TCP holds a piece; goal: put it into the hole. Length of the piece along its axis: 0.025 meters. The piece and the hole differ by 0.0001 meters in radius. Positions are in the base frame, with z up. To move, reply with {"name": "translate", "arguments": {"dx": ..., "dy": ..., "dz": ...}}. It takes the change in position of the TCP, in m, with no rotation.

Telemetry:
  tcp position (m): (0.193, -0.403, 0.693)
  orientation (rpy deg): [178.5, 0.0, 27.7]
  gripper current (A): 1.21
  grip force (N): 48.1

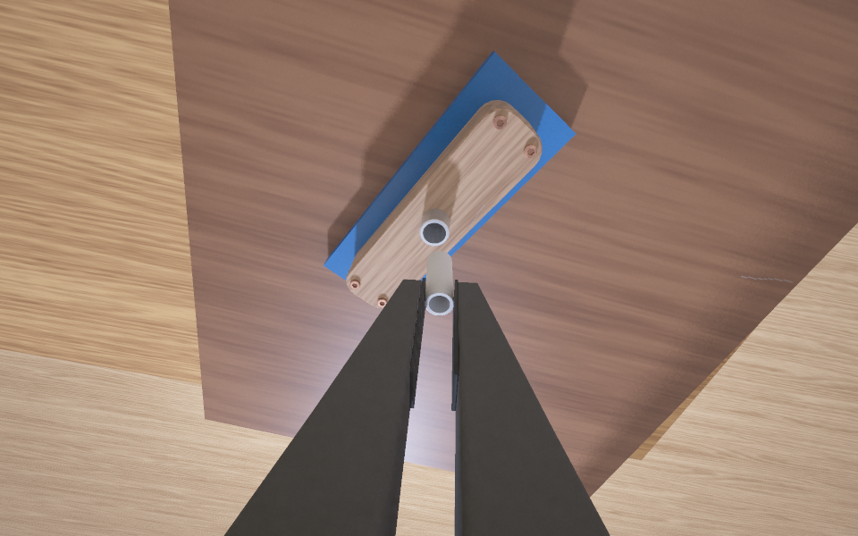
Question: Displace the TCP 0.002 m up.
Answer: {"name": "translate", "arguments": {"dx": 0.000, "dy": 0.000, "dz": 0.002}}
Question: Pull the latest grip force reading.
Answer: 48.1 N
